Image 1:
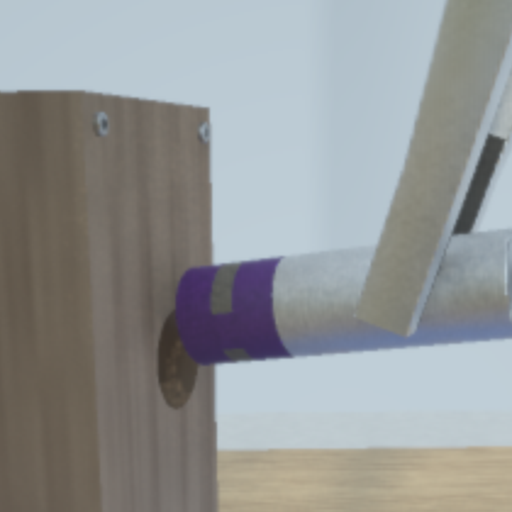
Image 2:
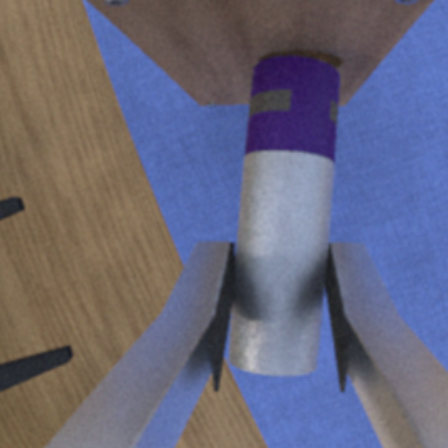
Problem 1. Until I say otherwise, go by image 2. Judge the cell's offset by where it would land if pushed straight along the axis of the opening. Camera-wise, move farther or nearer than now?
Farther
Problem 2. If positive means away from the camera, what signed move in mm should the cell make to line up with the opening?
+9.6 mm
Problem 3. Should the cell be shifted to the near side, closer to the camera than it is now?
No
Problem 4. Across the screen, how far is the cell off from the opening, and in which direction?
0.9 mm to the left
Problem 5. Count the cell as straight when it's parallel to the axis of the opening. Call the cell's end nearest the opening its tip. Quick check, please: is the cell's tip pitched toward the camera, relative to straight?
No
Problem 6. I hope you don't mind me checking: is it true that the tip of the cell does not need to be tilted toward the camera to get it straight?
No
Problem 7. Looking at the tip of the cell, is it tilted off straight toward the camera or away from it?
Away
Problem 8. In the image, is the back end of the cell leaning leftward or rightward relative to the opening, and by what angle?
Leftward, 3.9°
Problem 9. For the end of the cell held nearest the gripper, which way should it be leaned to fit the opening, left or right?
right
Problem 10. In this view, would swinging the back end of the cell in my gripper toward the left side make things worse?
Yes
